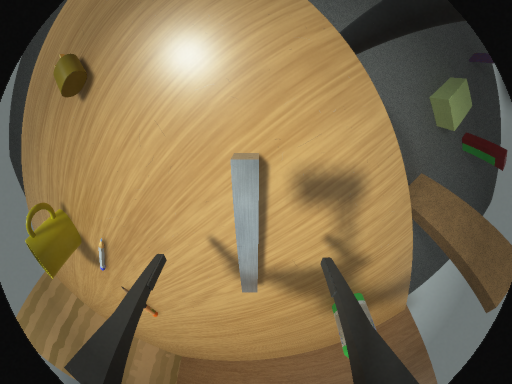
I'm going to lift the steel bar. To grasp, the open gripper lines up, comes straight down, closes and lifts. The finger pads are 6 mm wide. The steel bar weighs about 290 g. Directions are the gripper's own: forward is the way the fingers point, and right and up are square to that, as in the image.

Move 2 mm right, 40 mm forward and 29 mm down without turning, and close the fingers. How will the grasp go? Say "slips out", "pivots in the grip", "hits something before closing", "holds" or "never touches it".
holds

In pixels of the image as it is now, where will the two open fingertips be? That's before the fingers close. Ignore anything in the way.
(195, 247) and (303, 248)

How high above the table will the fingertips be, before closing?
7 mm

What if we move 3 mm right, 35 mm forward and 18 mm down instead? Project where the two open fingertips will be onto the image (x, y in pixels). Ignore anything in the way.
(191, 242) and (307, 242)

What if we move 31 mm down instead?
(179, 283) and (310, 286)
